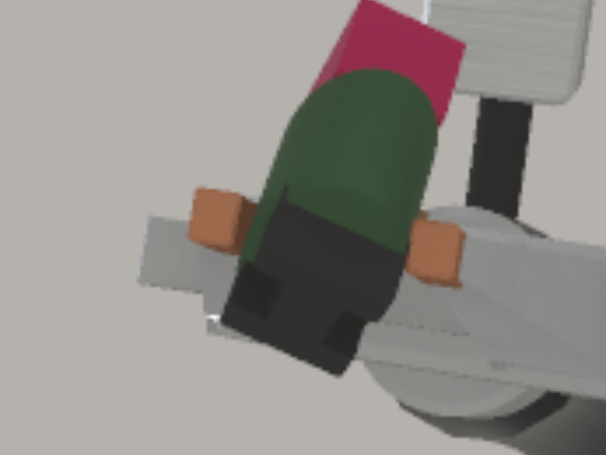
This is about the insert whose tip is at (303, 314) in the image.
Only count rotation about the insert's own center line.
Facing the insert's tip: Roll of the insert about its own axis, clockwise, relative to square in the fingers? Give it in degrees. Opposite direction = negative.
23.8
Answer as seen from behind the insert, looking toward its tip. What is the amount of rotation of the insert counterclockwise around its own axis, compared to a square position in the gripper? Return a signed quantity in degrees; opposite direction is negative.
23.8
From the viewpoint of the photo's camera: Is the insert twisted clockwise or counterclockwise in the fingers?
clockwise
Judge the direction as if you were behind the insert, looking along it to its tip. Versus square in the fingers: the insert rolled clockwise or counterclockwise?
counterclockwise
